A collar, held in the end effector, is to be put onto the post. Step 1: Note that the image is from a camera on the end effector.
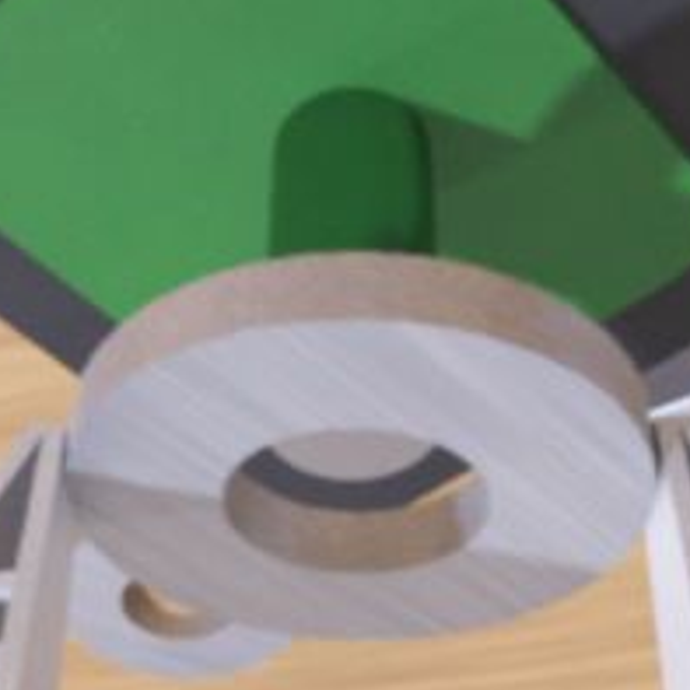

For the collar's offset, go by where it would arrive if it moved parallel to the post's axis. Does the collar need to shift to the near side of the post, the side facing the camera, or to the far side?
far

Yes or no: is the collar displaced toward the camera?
Yes

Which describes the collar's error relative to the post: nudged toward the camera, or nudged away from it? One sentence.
It's nudged toward the camera.

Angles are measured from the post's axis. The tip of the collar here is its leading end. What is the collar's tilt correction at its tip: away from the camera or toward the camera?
The tip needs 10° away from the camera.

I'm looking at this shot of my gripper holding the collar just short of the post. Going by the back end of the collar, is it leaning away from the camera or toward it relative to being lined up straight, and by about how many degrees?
Away from the camera, 10°

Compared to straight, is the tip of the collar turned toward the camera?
Yes
